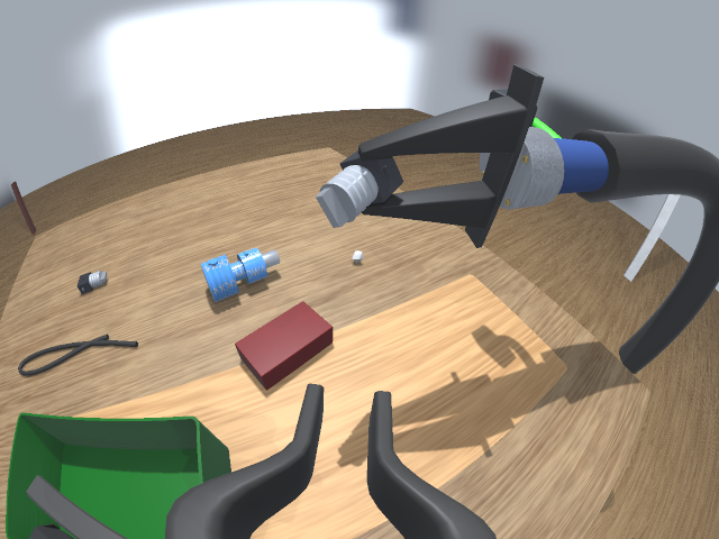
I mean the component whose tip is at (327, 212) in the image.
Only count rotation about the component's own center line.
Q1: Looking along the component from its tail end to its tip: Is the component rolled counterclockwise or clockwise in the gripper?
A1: Clockwise
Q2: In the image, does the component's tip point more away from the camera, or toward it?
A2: Toward
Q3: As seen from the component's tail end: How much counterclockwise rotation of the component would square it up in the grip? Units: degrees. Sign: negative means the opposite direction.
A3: 31
